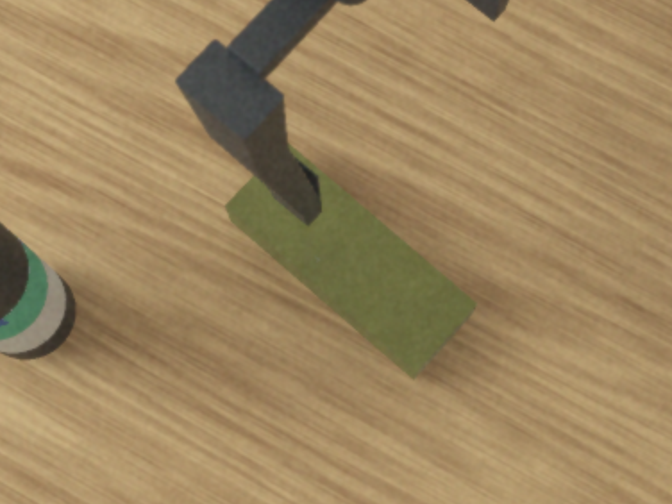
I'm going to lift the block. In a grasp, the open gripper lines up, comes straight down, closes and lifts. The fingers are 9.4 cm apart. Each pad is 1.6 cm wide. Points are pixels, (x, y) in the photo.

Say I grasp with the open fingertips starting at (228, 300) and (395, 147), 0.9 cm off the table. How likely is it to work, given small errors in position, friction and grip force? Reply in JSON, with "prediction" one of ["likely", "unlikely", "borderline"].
{"prediction": "likely"}
